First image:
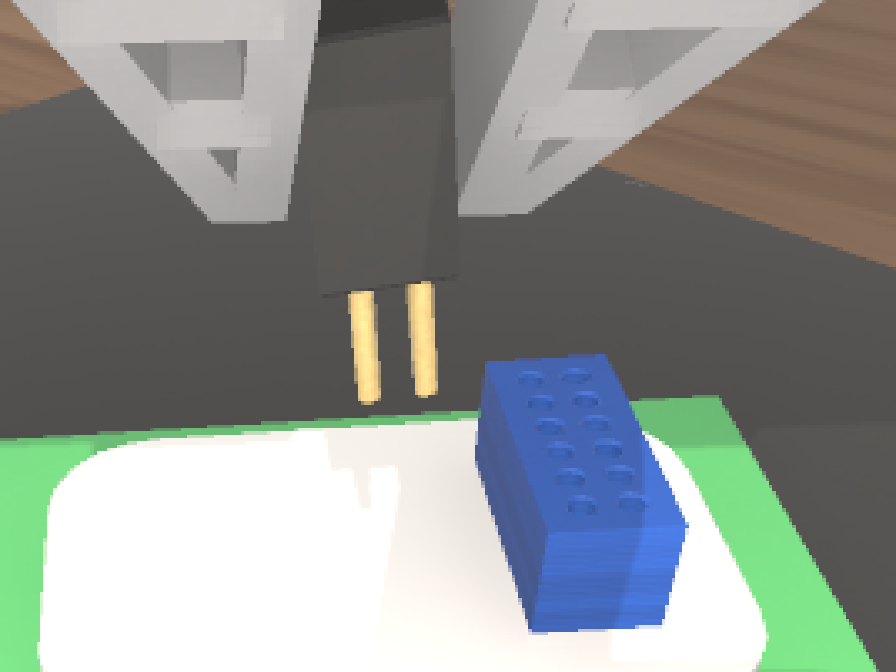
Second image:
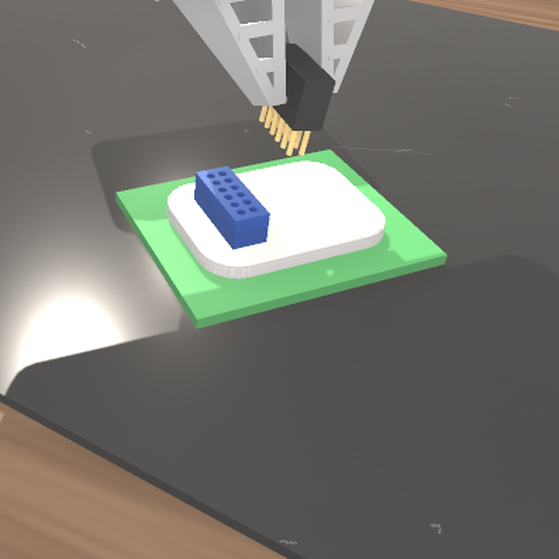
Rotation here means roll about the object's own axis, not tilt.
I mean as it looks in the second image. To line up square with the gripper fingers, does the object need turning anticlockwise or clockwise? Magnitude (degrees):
anticlockwise, 5.6 degrees
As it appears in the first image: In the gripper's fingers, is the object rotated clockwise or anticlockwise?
clockwise
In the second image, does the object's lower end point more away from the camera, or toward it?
away
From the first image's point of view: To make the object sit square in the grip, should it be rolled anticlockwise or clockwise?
anticlockwise
